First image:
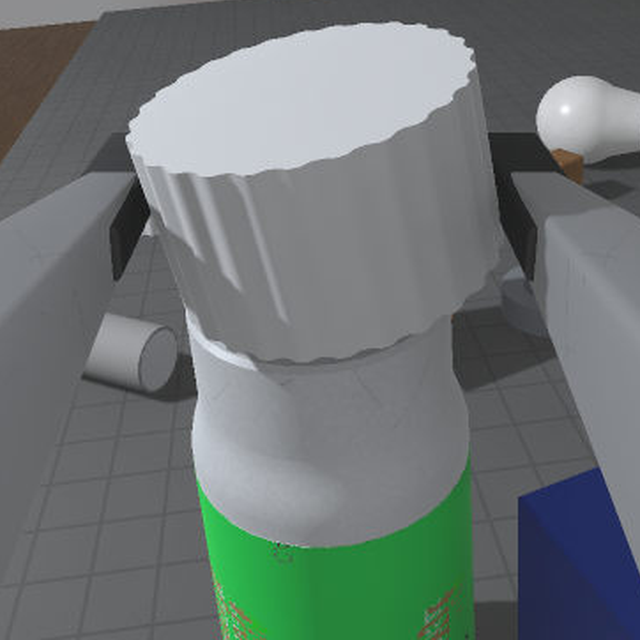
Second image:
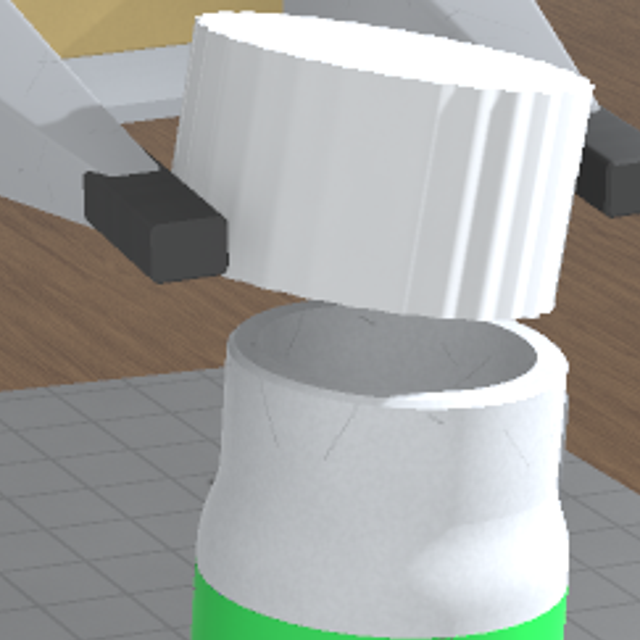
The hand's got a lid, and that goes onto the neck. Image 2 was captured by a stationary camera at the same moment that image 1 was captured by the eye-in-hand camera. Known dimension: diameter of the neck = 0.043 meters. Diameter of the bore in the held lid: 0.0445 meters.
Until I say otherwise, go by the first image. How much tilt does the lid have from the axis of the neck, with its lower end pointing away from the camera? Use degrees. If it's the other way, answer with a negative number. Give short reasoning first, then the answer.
If it were straight, the lid would be seen about 61° from end-on
It's seen about 58° from end-on
Its tail end leans 61 - 58 = 3° toward the camera, so its lower end points away from the camera
Final answer: 3

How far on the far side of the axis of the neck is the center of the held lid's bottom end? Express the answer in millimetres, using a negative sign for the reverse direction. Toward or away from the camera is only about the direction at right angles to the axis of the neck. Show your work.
The first image: lower end at (340, 251), neck at (317, 288)
The second image: lower end at (357, 272), neck at (397, 346)
Let g be the gap along the axis, d the offset away from the first image's camera, and s the offset to the right in the first image
s ≈ 4.2 mm
In the first image it looks 5.3 mm out along the axis: 0.86 g + 0.51 d - 0.01 s = 5.3
In the second image it looks 8.9 mm out along the axis: 0.95 g - 0.27 d - 0.14 s = 8.9
Solving: g = 8.8 mm, d = -4.3 mm
Final answer: -4.3

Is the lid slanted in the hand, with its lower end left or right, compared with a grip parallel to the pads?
Right
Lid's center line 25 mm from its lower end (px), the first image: (303, 106)
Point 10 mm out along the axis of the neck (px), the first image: (311, 234)
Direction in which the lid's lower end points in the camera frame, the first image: [0.22, 0.89, 0.41]
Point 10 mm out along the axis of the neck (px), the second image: (403, 270)
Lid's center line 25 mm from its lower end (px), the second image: (390, 75)
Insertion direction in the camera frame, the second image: [-0.07, 0.93, 0.37]
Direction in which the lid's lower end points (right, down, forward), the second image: [-0.17, 0.95, 0.25]
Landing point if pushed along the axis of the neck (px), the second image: (353, 339)
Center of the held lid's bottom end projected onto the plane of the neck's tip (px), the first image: (344, 300)
